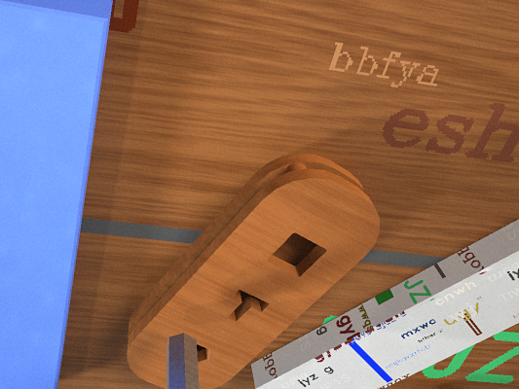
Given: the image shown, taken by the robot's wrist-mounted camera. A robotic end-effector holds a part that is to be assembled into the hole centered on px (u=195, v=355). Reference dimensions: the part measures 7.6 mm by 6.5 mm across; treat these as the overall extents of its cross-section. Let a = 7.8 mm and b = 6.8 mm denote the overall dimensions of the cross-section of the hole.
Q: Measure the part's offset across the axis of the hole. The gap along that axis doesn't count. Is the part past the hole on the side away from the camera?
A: No
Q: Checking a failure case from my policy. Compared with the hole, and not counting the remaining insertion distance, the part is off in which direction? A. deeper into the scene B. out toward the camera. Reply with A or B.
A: B
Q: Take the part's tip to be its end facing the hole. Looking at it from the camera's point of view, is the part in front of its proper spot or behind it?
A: front
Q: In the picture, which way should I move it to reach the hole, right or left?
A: right
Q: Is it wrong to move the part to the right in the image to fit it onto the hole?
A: No
